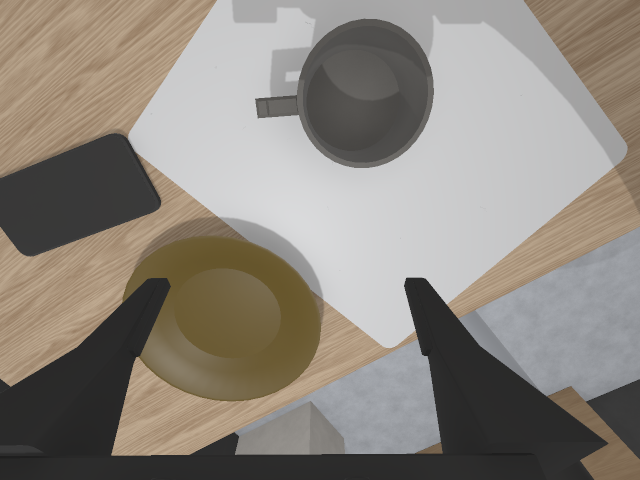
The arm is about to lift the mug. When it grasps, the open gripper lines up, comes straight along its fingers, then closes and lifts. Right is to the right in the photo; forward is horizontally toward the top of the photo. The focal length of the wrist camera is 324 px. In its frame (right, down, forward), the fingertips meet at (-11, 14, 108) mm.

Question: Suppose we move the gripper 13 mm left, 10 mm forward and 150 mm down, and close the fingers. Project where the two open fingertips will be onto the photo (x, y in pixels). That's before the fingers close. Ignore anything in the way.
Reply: (234, 173) and (338, 173)

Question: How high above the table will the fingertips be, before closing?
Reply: 46 mm

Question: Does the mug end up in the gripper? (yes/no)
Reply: no
